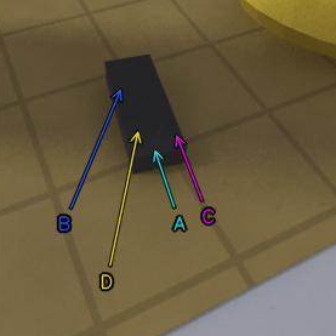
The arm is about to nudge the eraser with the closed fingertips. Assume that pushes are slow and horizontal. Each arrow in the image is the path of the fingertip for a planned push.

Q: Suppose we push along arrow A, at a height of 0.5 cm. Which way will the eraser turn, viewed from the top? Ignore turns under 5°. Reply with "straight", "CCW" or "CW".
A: straight
